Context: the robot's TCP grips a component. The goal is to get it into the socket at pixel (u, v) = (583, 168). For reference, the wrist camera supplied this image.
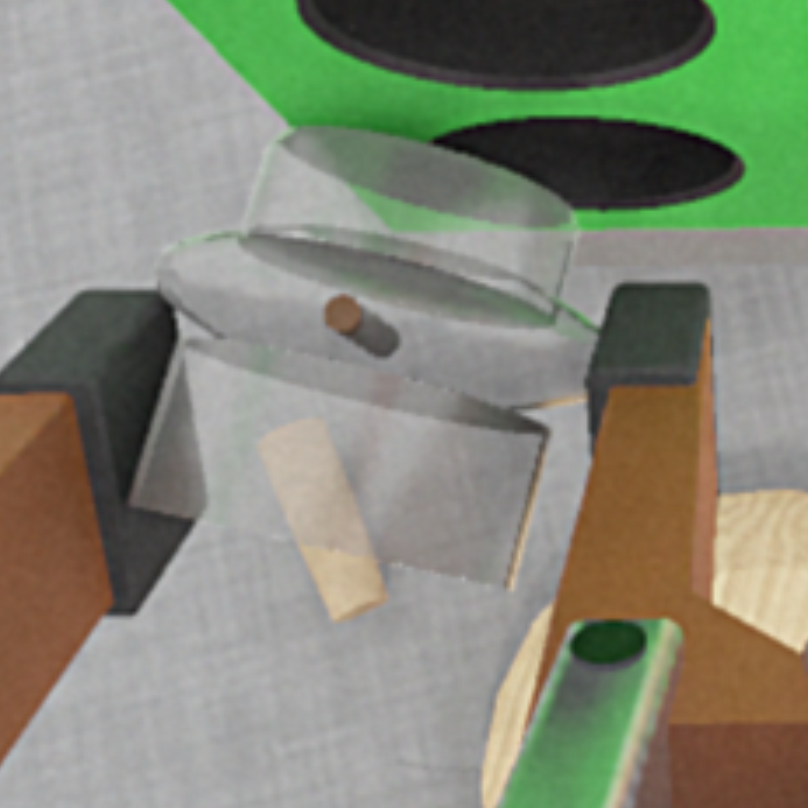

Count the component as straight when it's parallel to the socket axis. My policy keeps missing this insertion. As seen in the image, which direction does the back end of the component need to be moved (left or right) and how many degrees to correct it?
Right, 12 degrees
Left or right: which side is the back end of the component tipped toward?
Left
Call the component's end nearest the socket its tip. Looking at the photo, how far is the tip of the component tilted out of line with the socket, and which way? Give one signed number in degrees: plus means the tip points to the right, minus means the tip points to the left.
12°
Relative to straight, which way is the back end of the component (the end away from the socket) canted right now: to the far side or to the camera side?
Far side
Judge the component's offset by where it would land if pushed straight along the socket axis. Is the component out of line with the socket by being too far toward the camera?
Yes
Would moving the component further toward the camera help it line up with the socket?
No
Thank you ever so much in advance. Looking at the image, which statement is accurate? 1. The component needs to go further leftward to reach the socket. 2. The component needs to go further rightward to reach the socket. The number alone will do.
2
